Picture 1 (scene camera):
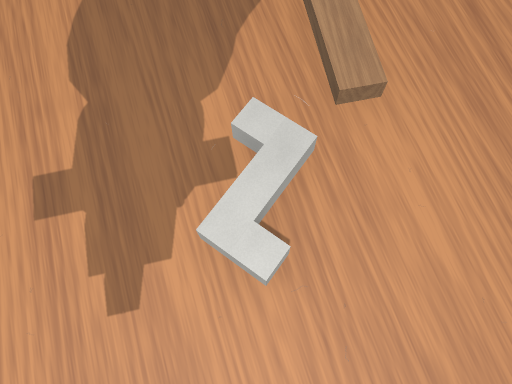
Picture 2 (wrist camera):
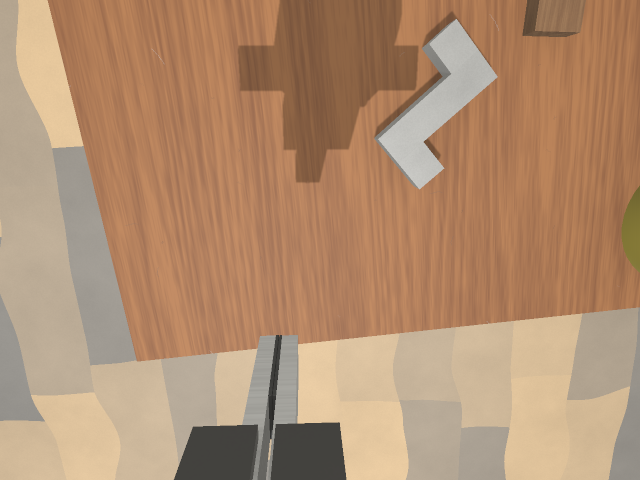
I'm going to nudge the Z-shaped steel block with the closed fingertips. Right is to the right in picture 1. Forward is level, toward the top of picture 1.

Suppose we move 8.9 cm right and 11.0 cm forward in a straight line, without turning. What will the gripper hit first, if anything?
Nothing
